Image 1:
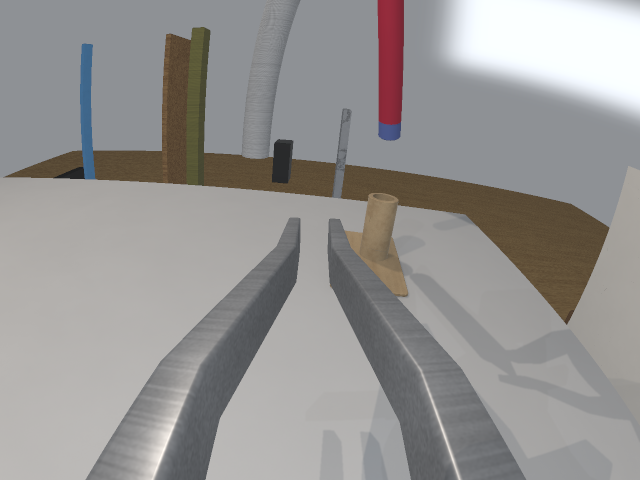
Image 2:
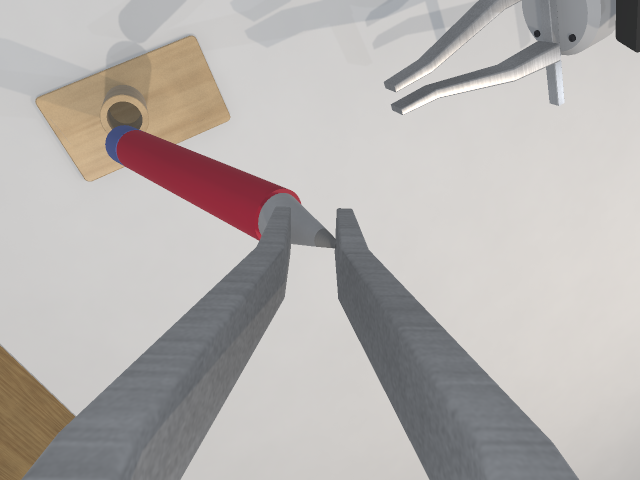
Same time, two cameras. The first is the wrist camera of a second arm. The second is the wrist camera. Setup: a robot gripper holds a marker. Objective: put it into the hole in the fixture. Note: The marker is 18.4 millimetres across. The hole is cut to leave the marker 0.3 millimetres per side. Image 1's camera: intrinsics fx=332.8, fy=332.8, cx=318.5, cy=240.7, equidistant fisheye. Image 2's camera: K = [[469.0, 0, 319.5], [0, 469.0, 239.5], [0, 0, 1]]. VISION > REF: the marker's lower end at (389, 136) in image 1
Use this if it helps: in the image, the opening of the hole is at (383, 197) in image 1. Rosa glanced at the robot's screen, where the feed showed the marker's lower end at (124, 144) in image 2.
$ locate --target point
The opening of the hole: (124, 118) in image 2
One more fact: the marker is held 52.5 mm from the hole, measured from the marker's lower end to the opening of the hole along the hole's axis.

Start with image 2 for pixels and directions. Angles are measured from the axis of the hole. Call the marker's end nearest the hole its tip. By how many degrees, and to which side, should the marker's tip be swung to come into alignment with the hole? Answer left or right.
22 degrees, right
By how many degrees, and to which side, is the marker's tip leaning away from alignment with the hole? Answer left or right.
22 degrees, left
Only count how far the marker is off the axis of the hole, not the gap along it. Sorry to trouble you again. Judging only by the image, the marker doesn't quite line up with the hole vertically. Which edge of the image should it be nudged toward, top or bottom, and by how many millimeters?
Top, 4 mm
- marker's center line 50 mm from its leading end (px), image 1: (390, 78)
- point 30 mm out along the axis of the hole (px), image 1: (389, 163)
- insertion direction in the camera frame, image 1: [-0.10, 0.90, 0.42]
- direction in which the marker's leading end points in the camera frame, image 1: [0.08, 0.71, 0.70]
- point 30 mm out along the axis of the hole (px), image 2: (124, 127)
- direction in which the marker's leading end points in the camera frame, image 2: [-0.67, -0.32, 0.67]
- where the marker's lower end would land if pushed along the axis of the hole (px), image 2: (125, 125)
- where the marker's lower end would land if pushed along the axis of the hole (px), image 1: (379, 196)
